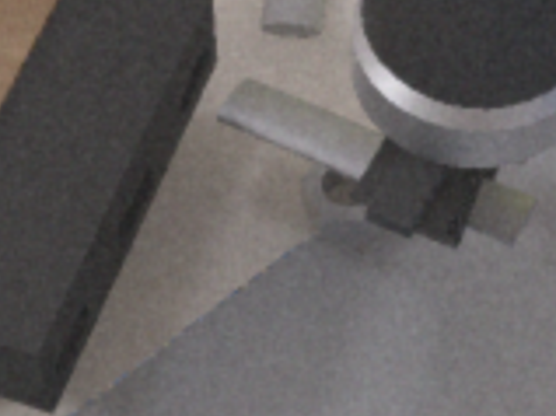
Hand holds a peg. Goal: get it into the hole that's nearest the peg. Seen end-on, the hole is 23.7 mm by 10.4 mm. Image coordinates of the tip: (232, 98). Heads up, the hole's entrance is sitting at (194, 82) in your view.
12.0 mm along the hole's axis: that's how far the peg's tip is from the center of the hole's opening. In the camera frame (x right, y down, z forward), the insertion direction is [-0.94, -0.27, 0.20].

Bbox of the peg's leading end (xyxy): [216, 77, 248, 120]
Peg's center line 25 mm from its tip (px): (307, 130)
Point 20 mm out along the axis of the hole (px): (257, 99)
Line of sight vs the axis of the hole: 75.2 degrees
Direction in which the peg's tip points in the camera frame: [-0.88, -0.38, 0.27]
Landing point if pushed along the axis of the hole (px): (195, 88)
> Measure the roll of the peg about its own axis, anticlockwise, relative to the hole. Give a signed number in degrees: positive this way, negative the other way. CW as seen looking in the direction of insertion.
-13.3
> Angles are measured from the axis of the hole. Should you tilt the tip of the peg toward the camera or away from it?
toward
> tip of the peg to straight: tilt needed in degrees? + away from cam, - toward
-4.2°
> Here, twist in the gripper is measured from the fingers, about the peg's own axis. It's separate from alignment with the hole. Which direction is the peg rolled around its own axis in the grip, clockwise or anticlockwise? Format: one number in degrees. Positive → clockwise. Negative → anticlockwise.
13.3
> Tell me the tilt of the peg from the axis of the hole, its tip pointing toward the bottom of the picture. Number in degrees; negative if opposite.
-6.8
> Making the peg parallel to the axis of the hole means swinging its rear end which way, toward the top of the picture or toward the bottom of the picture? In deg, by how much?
6.8 degrees up
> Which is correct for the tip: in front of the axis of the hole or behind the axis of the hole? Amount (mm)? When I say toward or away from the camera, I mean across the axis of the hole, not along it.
Can't tell exactly from this view: somewhere between 1.0 mm in front and 17.0 mm behind. A closer look or another angle would help.
